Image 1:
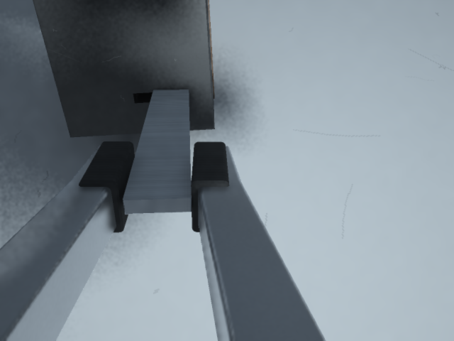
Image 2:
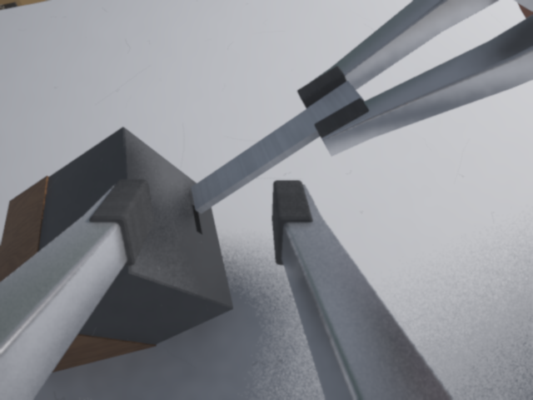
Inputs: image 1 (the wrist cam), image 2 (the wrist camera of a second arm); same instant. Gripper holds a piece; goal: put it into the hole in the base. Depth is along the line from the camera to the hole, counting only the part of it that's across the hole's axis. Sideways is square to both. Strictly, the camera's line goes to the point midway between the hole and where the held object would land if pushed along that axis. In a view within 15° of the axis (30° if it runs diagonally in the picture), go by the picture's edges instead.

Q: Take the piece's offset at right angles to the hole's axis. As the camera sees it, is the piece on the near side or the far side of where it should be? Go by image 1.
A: the near side
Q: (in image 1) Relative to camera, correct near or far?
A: Far
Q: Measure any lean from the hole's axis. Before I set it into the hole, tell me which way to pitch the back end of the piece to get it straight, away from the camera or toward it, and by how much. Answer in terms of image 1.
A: Away from the camera by 3°
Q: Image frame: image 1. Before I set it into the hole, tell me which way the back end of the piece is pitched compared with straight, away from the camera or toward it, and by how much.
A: Toward the camera by 3°
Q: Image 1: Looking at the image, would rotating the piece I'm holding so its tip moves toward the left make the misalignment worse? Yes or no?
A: Yes
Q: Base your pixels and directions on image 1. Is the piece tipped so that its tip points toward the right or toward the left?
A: Its tip points toward the left.
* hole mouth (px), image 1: (151, 97)
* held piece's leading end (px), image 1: (171, 94)
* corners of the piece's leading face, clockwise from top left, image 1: (153, 89), (188, 89), (188, 98), (154, 98)
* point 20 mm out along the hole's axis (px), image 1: (144, 113)
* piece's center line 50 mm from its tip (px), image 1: (166, 138)
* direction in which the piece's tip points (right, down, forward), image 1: [-0.08, -0.46, 0.89]
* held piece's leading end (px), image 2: (195, 200)
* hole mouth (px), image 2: (197, 219)
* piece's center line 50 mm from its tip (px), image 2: (280, 144)
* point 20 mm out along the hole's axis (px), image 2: (231, 200)
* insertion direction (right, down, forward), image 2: [-0.85, 0.46, 0.24]
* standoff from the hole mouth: 2.2 mm
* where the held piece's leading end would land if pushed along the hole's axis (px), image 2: (192, 202)
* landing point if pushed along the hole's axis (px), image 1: (171, 92)
